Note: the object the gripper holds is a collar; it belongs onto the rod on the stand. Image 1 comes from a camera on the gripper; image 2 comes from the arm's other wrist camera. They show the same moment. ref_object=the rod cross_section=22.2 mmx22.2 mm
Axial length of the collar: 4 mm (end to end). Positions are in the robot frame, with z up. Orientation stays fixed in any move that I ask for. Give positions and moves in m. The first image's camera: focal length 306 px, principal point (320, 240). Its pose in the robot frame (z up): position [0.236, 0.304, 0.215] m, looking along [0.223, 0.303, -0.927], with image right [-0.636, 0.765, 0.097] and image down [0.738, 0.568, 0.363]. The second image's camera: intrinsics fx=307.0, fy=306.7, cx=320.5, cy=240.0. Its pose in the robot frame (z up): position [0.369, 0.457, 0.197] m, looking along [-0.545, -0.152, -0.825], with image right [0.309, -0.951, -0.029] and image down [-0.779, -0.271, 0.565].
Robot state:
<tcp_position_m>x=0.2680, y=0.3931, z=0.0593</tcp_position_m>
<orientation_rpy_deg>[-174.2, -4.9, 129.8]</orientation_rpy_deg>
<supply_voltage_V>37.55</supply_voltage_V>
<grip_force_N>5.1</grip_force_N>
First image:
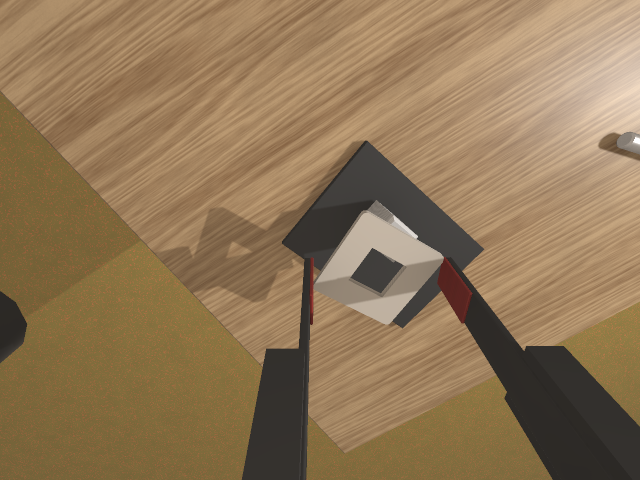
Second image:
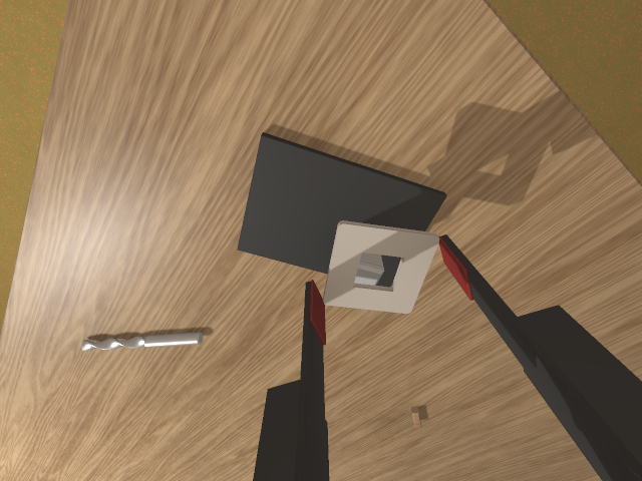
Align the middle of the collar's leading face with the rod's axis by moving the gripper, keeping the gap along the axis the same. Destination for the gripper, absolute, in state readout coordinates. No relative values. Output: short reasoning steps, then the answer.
Now at x=0.2680, y=0.3931, z=0.0593
Move by x=-0.0192, y=0.0008, z=0.0000
x: 0.2680 - 0.0192 = 0.2488
y: 0.3931 + 0.0008 = 0.3939
z: 0.0593 + 0.0000 = 0.0593
=> x=0.2488, y=0.3939, z=0.0593
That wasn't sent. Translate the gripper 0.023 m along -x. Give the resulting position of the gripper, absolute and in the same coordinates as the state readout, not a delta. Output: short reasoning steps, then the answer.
Now at x=0.2680, y=0.3931, z=0.0593
Move by x=-0.0230, y=0.0000, z=0.0000
x: 0.2680 - 0.0230 = 0.2450
y: 0.3931 + 0.0000 = 0.3931
z: 0.0593 + 0.0000 = 0.0593
=> x=0.2450, y=0.3931, z=0.0593
